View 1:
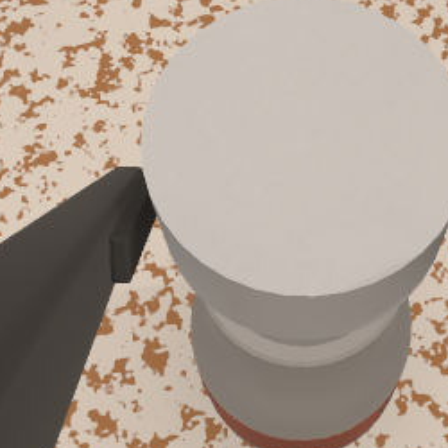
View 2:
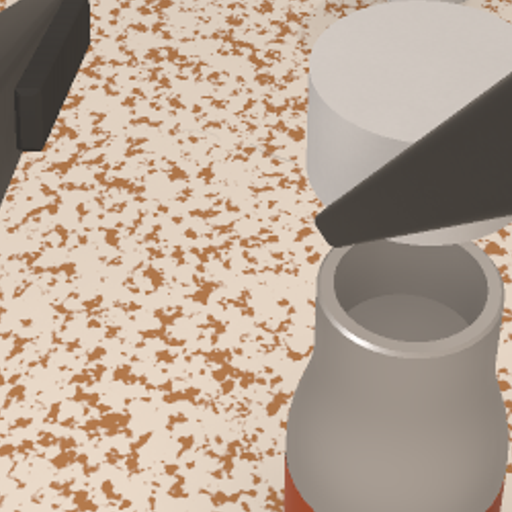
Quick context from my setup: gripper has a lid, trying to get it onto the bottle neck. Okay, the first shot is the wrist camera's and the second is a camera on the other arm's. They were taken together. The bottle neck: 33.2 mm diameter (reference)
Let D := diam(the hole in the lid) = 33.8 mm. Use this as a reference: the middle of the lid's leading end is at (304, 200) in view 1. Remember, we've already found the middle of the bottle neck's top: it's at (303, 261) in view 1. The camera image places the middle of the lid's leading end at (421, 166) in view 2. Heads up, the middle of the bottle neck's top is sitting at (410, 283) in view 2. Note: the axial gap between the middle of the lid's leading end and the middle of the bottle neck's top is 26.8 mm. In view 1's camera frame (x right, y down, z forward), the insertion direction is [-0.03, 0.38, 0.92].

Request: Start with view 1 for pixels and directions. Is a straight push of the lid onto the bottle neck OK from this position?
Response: Yes. It's lined up and straight, so push it straight on.

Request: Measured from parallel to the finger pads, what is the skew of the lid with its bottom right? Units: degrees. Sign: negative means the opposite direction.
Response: 0
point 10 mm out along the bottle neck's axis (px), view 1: (303, 240)
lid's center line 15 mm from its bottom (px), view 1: (305, 155)
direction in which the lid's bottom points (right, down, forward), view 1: [-0.03, 0.39, 0.92]
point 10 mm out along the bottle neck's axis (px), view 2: (414, 241)
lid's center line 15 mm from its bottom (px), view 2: (427, 94)
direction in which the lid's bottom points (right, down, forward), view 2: [-0.04, 0.83, 0.55]
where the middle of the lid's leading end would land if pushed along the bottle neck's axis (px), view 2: (410, 283)
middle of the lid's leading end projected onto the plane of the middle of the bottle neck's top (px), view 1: (303, 261)
